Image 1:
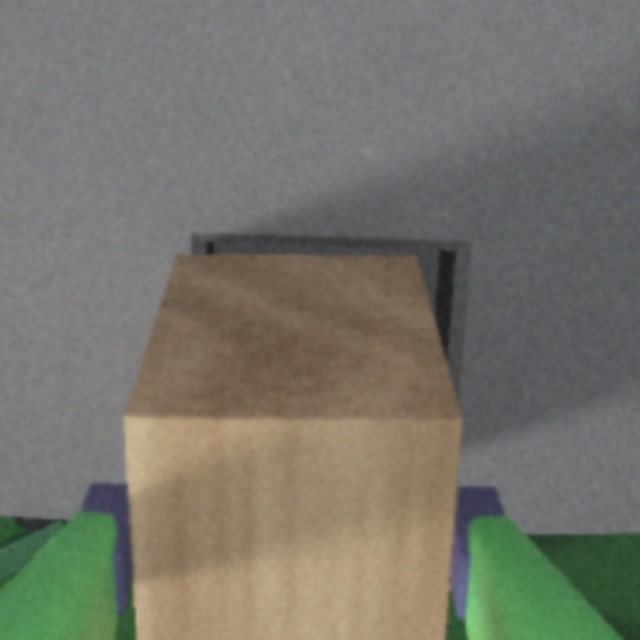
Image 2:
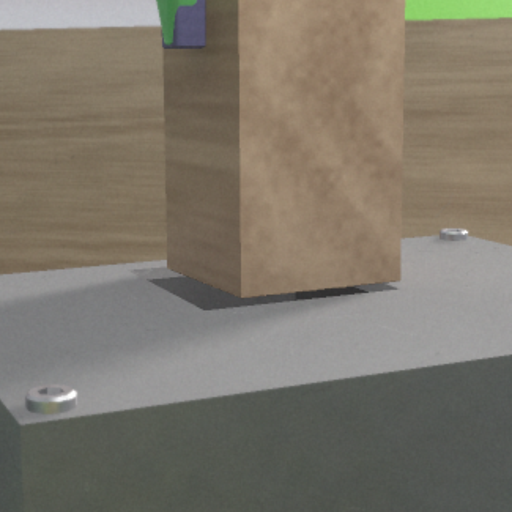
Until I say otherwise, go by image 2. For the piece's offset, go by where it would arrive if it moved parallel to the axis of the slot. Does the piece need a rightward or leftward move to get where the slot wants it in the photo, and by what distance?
Leftward, 4.4 mm
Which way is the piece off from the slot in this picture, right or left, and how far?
Right, 4.4 mm
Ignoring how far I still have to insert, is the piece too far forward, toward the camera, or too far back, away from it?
It's too far back.
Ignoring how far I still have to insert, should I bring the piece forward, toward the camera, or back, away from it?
I should bring it forward.
